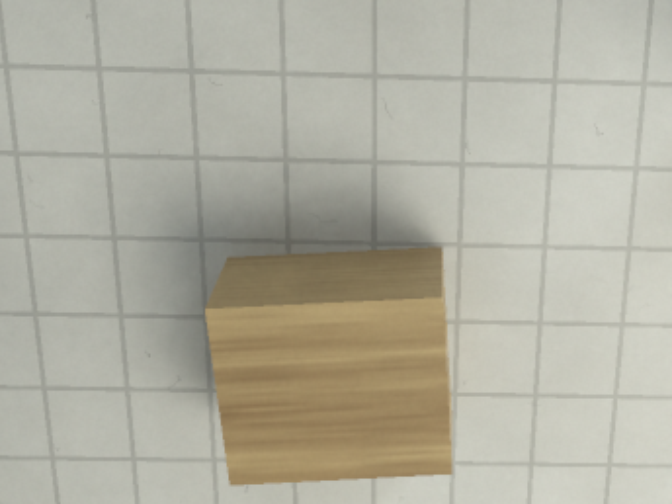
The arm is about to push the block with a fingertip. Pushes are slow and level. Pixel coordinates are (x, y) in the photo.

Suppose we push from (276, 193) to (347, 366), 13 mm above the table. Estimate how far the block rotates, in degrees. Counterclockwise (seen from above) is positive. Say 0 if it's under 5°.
0
